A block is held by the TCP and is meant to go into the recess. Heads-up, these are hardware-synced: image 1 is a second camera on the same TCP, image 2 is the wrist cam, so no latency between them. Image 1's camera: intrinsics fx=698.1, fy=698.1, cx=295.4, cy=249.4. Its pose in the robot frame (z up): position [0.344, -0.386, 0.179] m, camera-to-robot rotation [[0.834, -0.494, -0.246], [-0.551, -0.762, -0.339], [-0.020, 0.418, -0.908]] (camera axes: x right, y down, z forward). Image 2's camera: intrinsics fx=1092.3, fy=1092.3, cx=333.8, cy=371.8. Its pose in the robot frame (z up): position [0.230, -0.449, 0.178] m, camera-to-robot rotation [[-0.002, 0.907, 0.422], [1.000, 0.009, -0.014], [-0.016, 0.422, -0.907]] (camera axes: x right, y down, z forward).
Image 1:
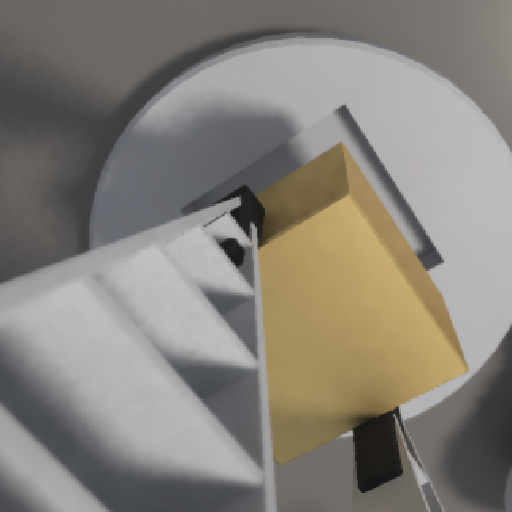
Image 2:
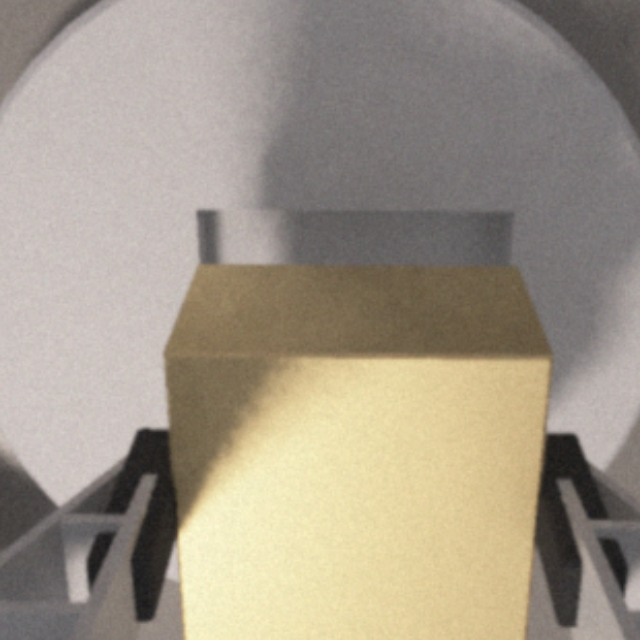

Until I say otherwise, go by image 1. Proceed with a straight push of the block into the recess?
Yes. It's lined up and straight, so push it straight in.

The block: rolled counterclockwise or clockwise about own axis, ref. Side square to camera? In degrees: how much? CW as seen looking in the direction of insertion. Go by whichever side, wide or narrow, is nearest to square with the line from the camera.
33° counterclockwise
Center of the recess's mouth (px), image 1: [313, 236]
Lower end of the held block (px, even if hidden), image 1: [310, 270]
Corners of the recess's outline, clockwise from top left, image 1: [179, 209], [344, 103], [444, 261], [287, 348]
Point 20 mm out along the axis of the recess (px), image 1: [313, 269]
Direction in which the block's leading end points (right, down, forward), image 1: [0.02, -0.42, 0.91]
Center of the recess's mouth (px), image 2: [353, 355]
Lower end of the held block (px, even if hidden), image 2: [356, 406]
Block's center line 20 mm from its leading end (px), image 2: [355, 473]
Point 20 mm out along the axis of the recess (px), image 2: [353, 409]
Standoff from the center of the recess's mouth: 20 mm
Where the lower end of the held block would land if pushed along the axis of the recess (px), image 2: [355, 352]
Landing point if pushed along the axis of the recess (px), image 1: [311, 235]
